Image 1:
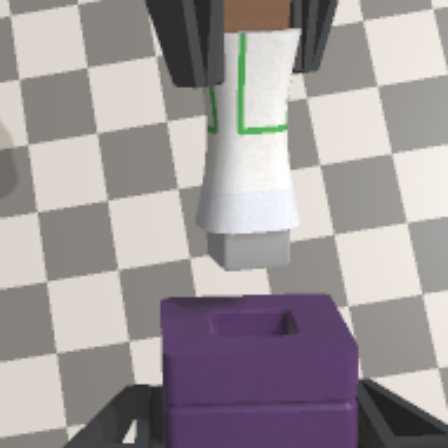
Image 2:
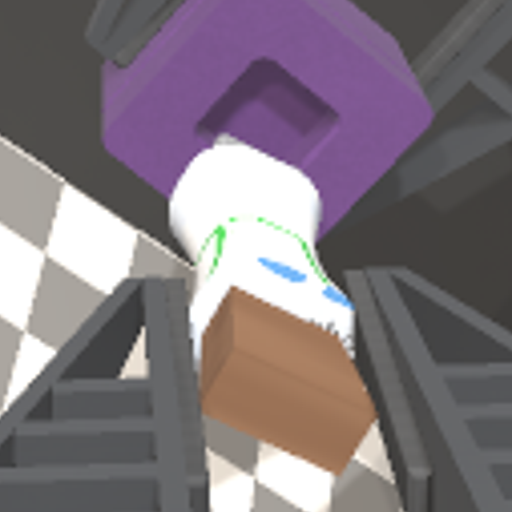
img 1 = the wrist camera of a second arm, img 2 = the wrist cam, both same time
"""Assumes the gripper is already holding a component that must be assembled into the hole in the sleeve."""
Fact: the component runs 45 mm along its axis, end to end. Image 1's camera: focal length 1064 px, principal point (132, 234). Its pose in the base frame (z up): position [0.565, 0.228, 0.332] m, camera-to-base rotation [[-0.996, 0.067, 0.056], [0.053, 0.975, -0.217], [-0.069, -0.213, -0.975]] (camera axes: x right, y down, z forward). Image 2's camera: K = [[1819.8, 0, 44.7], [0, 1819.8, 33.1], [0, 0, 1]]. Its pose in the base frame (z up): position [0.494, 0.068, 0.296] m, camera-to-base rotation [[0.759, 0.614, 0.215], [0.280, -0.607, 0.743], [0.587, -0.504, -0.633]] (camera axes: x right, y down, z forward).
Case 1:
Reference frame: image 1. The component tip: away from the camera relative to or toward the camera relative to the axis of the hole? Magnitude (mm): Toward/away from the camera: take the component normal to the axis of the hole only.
away, 5.2 mm
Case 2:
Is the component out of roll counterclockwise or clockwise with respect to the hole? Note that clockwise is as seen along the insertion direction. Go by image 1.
counterclockwise
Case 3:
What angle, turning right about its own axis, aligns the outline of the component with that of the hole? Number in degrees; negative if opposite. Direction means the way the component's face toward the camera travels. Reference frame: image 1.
-13
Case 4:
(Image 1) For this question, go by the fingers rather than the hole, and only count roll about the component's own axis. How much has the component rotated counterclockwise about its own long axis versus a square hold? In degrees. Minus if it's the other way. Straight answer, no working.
-30
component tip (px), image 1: (247, 260)
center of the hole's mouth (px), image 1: (252, 321)
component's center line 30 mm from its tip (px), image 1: (245, 45)
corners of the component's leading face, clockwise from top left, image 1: (208, 255), (268, 249), (289, 265), (226, 271)
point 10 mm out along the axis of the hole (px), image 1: (251, 251)
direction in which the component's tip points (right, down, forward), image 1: [0.04, 0.97, 0.24]
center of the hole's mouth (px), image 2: (267, 127)
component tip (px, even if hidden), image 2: (239, 190)
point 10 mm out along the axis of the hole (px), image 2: (276, 162)
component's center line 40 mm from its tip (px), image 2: (280, 380)
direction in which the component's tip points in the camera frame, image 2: [0.02, -0.29, 0.96]
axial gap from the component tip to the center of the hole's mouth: 7.4 mm
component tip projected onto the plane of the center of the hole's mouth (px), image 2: (234, 163)
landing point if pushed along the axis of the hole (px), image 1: (248, 310)
